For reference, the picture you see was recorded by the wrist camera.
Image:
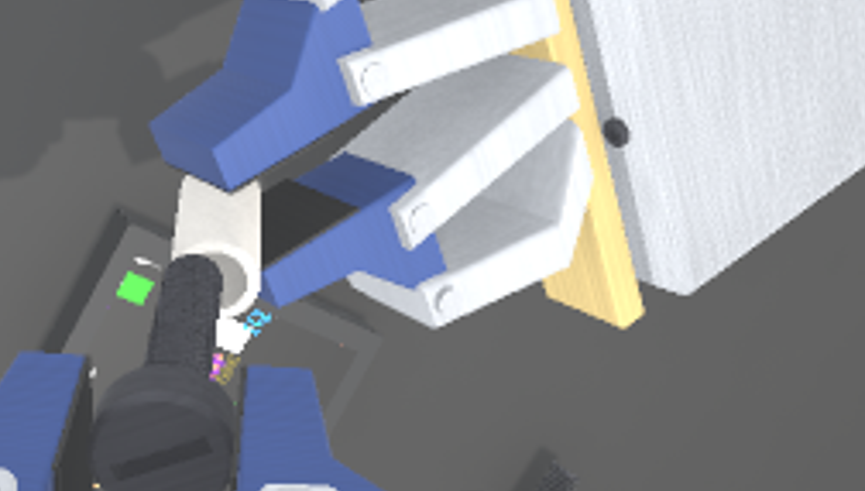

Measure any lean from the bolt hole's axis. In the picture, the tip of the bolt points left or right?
right
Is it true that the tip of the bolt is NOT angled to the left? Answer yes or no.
yes
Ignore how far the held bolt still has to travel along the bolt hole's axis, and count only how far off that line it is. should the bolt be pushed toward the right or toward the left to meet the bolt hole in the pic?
toward the right
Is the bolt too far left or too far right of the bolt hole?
left
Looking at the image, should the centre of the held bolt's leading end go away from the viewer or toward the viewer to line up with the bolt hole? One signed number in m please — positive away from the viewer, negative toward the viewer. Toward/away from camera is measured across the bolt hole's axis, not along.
0.0002
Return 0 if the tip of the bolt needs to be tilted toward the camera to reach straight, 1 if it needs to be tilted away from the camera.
0
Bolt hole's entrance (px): (214, 281)
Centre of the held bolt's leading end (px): (193, 279)
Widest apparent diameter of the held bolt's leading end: 59 px
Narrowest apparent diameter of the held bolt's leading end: 52 px
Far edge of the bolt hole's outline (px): (211, 310)
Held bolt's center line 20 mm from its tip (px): (179, 356)
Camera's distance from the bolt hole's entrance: 16.1 cm
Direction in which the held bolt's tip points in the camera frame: [-0.03, -0.46, 0.89]
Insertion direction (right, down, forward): [-0.06, -0.52, 0.85]
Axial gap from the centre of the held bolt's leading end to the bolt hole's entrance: 0.0004 m
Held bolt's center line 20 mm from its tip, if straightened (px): (184, 366)
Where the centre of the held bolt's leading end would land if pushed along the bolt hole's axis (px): (193, 278)
